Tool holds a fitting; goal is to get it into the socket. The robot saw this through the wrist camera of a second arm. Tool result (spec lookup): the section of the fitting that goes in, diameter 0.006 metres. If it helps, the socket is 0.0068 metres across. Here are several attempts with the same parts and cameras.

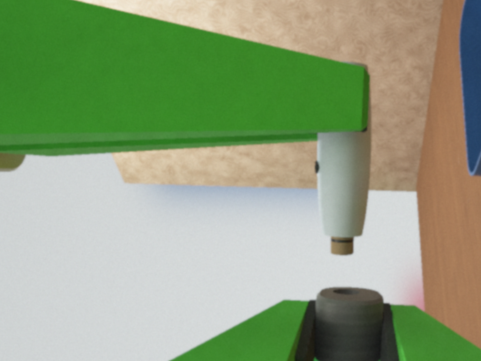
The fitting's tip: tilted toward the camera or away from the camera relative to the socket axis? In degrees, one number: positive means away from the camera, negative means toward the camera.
+3
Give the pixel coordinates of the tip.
(341,253)
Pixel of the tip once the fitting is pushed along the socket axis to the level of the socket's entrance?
(340,287)

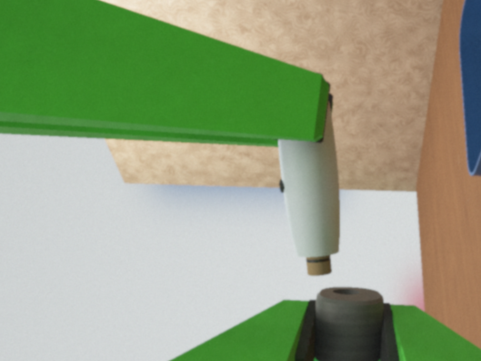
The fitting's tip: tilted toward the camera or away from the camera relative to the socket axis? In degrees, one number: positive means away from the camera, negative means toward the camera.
+1
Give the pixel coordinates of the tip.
(319,273)
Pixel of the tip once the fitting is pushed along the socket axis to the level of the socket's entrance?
(319,292)
